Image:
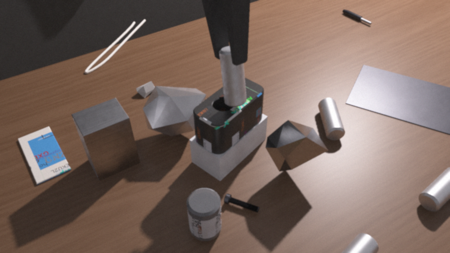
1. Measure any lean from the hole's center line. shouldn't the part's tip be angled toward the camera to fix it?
no

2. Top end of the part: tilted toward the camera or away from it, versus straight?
Away

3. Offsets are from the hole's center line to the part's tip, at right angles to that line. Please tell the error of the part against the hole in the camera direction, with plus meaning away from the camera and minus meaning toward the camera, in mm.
-5.9 mm

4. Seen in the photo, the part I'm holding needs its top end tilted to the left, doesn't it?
No

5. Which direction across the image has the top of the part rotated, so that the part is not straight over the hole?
Left

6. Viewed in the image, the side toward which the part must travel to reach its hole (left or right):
Left

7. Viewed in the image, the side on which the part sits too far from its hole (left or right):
Right
